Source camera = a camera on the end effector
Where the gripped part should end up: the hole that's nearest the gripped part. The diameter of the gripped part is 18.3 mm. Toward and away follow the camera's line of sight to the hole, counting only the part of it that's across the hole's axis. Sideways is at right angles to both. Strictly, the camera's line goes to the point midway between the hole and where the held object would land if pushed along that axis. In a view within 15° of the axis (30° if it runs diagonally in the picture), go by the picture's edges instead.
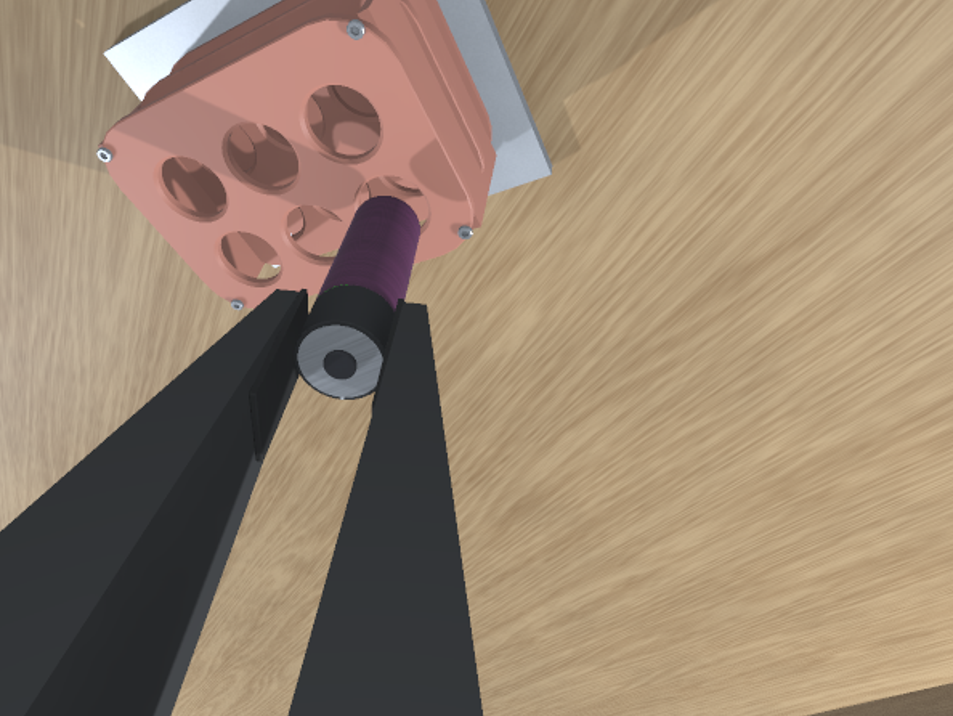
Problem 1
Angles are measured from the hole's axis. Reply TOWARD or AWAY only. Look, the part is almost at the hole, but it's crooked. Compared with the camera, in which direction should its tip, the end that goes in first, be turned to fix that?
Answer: TOWARD
